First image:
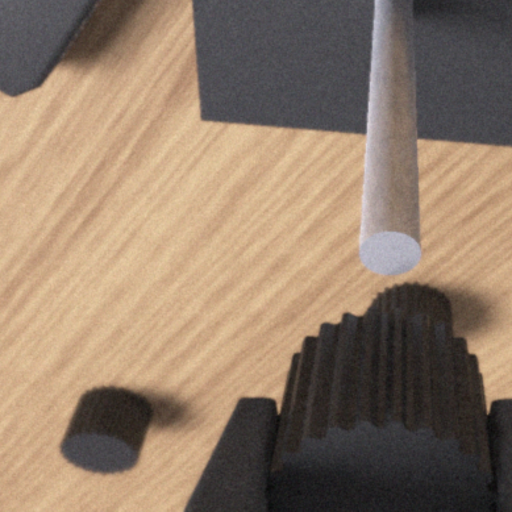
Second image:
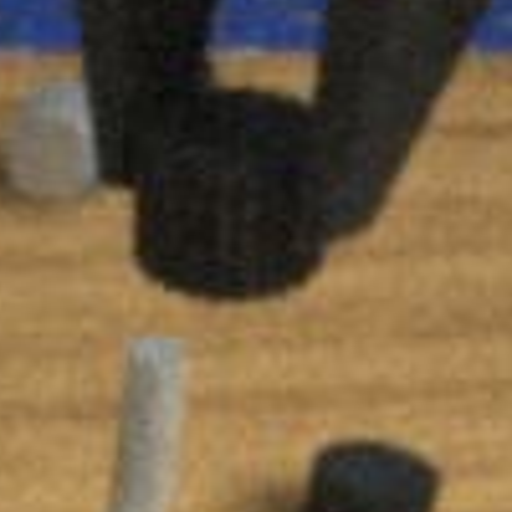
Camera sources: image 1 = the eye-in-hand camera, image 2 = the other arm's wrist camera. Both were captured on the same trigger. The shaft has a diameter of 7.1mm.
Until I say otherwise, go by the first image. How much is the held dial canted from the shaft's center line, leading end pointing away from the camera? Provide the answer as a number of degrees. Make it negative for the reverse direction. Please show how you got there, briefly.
If it were straight, the held dial would be seen about 55° from end-on
It's seen about 45° from end-on
Its back end leans 55 - 45 = 10° closer to the camera, so its leading end points farther from the camera
=> 10
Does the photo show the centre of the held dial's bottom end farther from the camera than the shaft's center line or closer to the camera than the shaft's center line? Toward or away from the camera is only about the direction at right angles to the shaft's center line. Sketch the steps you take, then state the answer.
The first image: leading end at (385,384), shaft at (390,253)
The second image: leading end at (227,253), shaft at (159,352)
Let g be the gap along the axis, d the offset away from the first image's camera, and s the offset to the right in the first image
s ≈ -0.3 mm
In the first image it looks 14.7 mm out along the axis: 0.71 g + 0.7 d = 14.7
In the second image it looks 12.1 mm out along the axis: 0.91 g + 0.36 d + 0.2 s = 12.1
Solving: g = 8.4 mm, d = 12.4 mm
=> farther
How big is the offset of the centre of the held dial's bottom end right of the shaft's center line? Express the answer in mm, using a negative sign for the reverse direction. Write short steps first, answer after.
Leading end at (385,384), shaft at (390,253)
Gap along the axis ≈ 8.5 mm
Pushed straight on, it lands at (386,324)
Its miss has a component of 2.7 px left
Scale that way ≈ 8.39 px/mm
Offset = 2.7 / 8.39 = 0.3 mm
=> -0.3
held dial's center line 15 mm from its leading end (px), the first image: (381,502)
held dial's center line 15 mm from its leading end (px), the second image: (236,133)
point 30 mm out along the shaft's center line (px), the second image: (195,87)
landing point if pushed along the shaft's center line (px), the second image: (216,321)
